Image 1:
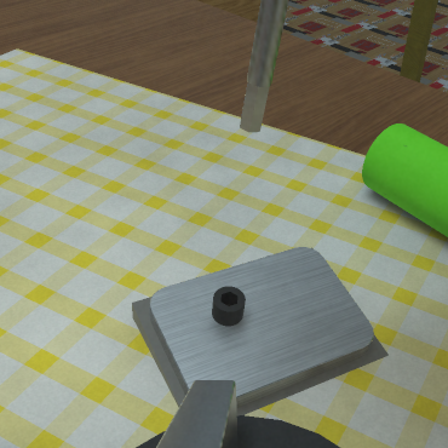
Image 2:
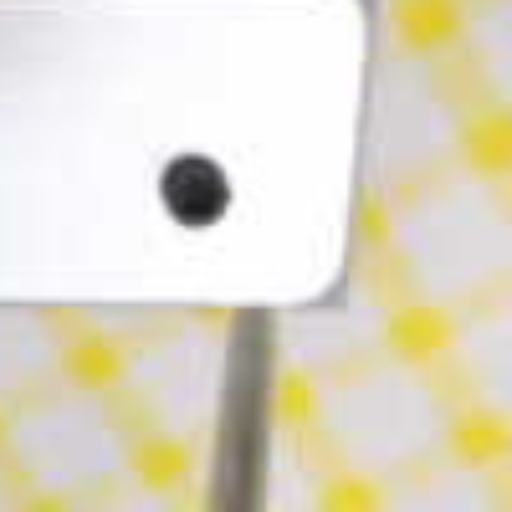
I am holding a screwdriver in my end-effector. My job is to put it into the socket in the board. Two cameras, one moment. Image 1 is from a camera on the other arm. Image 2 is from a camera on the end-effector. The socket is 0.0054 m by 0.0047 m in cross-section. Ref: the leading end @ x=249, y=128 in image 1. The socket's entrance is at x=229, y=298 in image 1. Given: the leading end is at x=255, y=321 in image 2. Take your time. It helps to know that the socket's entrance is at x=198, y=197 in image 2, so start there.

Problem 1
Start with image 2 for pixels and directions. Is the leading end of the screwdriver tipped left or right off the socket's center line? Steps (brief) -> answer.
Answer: Leading end at x=255, y=321
30 mm back along its center line: x=241, y=451
If it were straight, that would be at x=298, y=416
The difference has a component of 50.9 px left
At about 11.81 px/mm, that's 50.9 / 11.81 = 4.3 mm
Its rear end leans asin(4.3 / 30) = 8° that way, so its leading end points right
=> Right
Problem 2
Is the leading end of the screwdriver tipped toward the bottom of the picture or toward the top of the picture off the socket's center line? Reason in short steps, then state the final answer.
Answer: Leading end at x=255, y=321
30 mm back along its center line: x=241, y=451
If it were straight, that would be at x=298, y=416
The difference has a component of 39.8 px toward the bottom of the picture
At about 10.89 px/mm, that's 39.8 / 10.89 = 3.7 mm
Its rear end leans asin(3.7 / 30) = 7° that way, so its leading end points toward the top of the picture
=> Up
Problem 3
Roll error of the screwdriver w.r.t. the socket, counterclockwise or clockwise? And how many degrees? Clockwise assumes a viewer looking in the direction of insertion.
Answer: 0°
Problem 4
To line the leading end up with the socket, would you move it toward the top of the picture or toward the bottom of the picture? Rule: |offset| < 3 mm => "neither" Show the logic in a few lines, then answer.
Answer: Leading end at x=255, y=321, socket at x=198, y=197
Gap along the axis ≈ 58.1 mm
Pushed straight in, it lands at x=198, y=197
Its miss has a component of 0.4 px toward the bottom of the picture
Scale that way ≈ 7.7 px/mm
Offset = 0.4 / 7.7 = 0.1 mm
=> neither
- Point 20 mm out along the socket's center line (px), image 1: x=235, y=251
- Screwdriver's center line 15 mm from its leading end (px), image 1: x=263, y=56
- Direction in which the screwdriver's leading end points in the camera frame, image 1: [-0.21, 0.74, 0.64]
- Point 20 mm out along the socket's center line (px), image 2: x=214, y=233
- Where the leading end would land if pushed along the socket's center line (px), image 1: x=229, y=298
